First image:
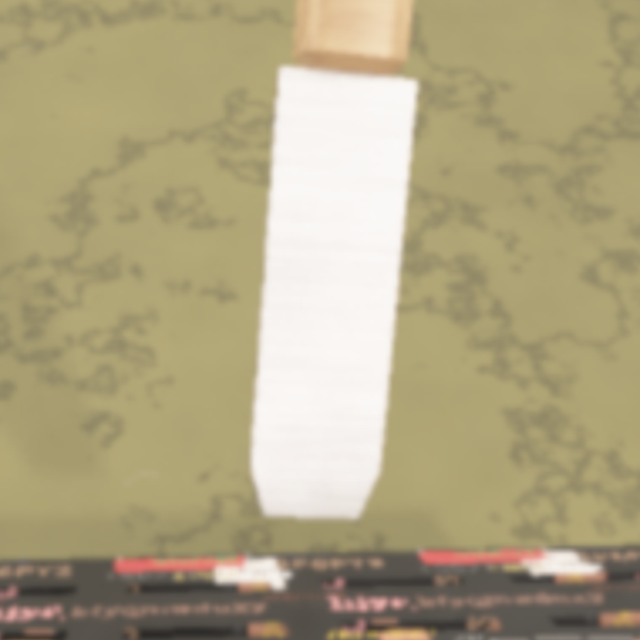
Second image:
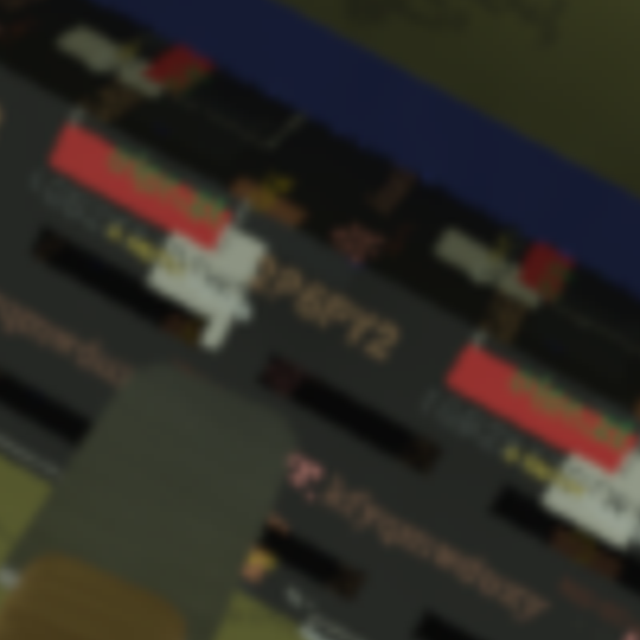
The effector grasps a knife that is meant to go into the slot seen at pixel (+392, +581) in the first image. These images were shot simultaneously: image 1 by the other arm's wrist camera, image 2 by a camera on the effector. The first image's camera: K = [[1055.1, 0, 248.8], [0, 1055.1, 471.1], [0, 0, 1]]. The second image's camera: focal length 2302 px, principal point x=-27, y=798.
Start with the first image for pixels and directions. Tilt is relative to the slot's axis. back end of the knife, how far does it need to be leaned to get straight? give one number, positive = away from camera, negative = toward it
-3°
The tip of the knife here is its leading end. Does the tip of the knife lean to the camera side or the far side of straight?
It leans to the camera side, by 3°.
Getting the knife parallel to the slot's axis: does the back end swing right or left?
Left
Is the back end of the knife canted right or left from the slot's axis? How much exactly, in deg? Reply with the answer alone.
Right, 4°
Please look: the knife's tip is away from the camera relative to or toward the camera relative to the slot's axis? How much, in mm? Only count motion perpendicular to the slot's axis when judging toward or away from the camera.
Toward, 3 mm
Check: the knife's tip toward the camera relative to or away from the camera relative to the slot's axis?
Toward
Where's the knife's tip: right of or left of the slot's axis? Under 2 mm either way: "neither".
Left
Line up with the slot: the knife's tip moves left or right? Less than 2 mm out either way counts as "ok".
Right
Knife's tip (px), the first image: x=311, y=516
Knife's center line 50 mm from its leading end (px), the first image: x=337, y=196
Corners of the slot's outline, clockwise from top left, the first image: x=319, y=579, x=458, y=575, x=466, y=584, x=323, y=588
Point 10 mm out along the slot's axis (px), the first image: x=394, y=523
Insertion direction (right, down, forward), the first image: [0.00, 0.97, 0.24]
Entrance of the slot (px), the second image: x=349, y=414
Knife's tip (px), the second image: x=224, y=391
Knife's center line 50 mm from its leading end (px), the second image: x=138, y=549
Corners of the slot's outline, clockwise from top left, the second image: x=272, y=351, x=445, y=448, x=427, y=478, x=255, y=382
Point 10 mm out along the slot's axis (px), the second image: x=332, y=442
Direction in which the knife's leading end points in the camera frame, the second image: [0.26, -0.46, 0.85]
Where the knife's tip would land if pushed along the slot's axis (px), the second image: x=248, y=361
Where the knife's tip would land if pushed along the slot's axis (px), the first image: x=309, y=584
